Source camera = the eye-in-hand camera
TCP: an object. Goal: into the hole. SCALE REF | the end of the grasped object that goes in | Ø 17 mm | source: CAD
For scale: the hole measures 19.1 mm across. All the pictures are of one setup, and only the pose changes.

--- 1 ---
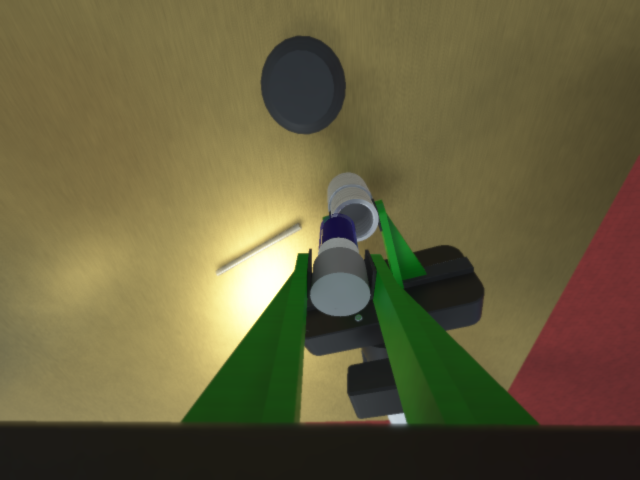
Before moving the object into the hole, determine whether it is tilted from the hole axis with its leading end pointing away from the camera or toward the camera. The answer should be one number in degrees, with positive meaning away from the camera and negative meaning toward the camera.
-5
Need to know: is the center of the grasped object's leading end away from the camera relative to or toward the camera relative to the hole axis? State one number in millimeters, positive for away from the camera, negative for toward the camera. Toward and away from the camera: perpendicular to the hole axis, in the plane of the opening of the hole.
-2
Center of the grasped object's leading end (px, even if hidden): (337, 227)
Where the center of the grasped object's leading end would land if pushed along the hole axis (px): (336, 221)
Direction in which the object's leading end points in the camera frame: [0.04, -0.54, 0.84]
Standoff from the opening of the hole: 8 mm

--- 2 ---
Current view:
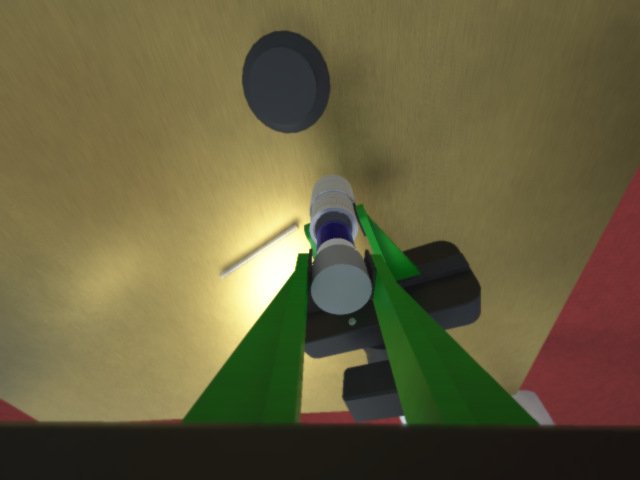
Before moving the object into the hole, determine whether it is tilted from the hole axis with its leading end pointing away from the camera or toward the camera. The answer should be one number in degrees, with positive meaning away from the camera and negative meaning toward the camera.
5
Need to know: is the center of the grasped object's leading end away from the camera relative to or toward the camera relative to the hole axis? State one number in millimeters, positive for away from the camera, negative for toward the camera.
2
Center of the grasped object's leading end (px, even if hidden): (334, 235)
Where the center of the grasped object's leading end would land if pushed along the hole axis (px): (333, 232)
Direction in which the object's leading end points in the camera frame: [0.00, -0.42, 0.91]
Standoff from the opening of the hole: 2 mm

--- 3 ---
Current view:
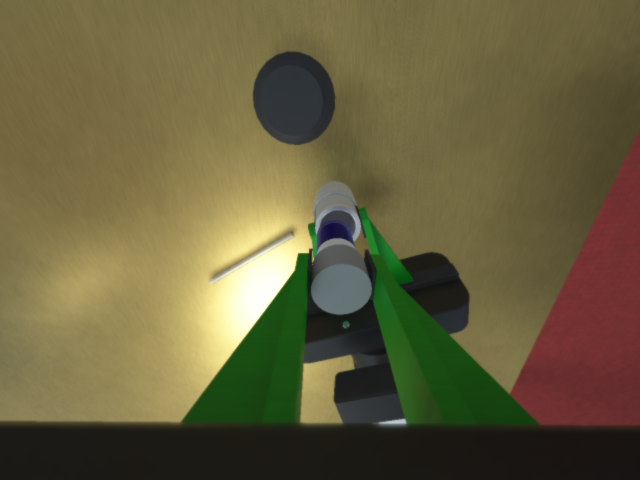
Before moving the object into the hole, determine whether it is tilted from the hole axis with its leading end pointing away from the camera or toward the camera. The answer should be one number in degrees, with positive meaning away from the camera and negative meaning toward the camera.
0
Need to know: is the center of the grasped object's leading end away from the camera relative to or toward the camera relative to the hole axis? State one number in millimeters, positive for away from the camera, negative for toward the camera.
0
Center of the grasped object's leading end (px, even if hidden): (334, 235)
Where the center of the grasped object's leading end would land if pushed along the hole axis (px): (333, 227)
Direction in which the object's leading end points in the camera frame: [0.00, -0.42, 0.91]
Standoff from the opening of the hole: 10 mm
